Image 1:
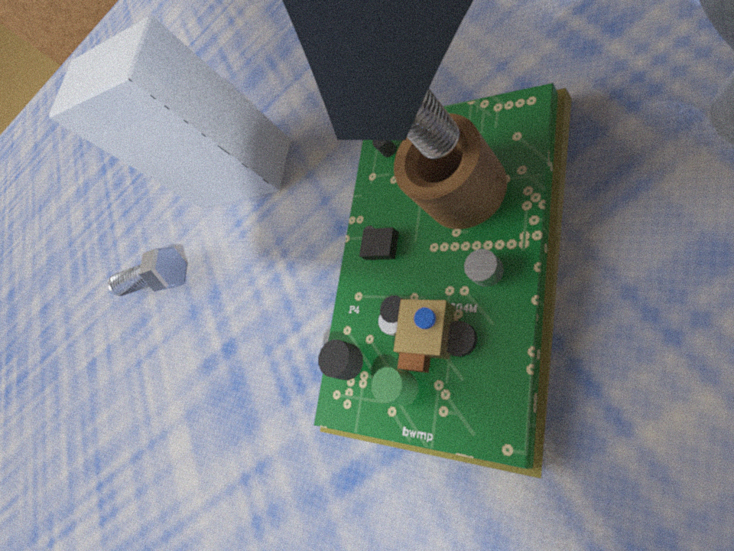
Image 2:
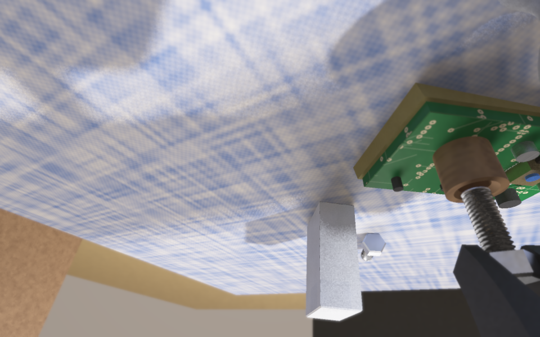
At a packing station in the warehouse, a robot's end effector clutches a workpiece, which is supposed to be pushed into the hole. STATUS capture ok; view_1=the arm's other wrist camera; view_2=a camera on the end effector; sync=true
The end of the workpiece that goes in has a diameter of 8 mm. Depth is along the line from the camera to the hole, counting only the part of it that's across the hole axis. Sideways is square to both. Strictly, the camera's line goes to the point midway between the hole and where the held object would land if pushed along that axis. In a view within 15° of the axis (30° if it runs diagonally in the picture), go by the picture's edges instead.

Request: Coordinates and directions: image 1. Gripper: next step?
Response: Move the workpiece 2.5 mm left and 0.8 mm closer to the camera. Then slide it straight in.
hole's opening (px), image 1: (435, 155)
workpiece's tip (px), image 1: (440, 140)
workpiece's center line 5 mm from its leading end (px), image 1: (428, 125)
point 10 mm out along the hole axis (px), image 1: (410, 127)
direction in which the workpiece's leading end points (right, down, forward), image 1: [0.54, 0.29, 0.79]
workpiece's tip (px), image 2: (475, 192)
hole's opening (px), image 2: (476, 190)
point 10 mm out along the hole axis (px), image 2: (488, 220)
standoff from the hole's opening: 1.4 mm
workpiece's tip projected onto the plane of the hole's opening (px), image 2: (473, 188)
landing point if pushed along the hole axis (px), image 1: (443, 144)

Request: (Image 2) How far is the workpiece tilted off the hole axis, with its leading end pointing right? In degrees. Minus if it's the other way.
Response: 0

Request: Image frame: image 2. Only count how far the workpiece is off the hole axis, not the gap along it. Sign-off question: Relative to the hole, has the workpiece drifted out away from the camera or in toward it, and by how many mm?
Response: In toward the camera, 2.6 mm

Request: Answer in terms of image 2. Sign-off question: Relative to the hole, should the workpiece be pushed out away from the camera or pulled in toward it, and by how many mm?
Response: Out away from the camera, 2.6 mm
